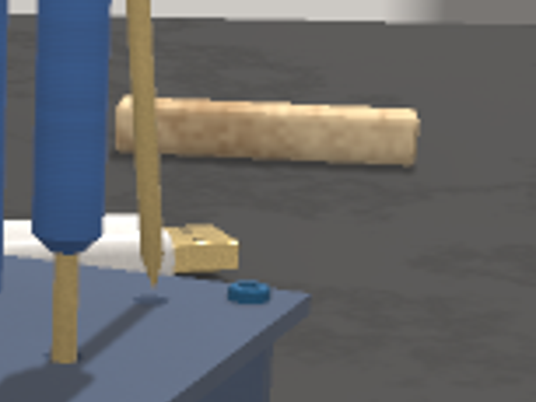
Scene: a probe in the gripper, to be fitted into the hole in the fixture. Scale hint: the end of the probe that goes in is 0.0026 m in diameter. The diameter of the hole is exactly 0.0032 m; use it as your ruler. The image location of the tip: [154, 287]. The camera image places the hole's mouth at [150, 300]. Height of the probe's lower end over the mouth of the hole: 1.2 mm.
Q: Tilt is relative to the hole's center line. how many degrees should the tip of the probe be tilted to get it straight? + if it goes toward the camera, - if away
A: +7°
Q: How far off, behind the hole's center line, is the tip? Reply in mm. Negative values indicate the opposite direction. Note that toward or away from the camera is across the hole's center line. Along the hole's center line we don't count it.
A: 1
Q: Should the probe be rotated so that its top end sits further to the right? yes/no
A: yes
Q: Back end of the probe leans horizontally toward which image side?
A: Left
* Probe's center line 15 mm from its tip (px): [146, 158]
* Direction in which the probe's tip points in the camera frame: [0.07, 0.92, 0.40]
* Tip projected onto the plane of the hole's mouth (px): [153, 298]
